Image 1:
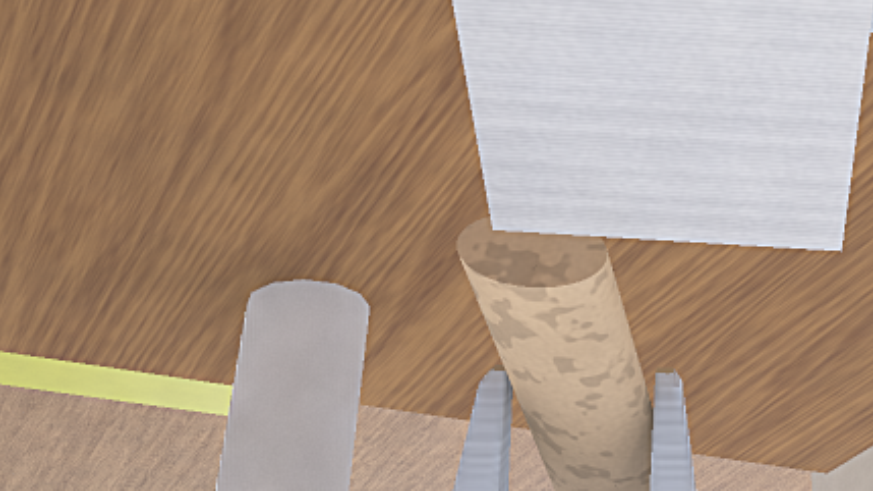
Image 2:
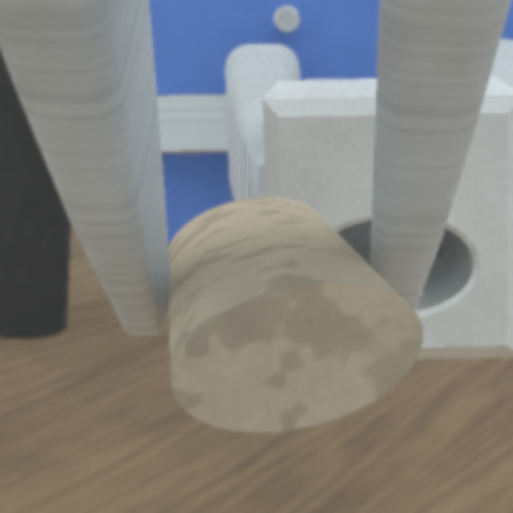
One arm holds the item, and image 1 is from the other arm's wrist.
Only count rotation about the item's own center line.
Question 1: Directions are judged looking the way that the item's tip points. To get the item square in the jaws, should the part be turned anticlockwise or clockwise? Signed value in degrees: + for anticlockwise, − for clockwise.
-15
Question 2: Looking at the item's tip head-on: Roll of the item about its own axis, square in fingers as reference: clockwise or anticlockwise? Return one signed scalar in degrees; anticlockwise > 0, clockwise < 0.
-15
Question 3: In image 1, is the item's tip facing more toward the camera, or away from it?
toward
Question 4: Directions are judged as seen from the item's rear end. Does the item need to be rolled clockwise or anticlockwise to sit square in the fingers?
clockwise
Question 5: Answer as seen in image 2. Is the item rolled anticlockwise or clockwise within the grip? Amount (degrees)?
anticlockwise, 15°
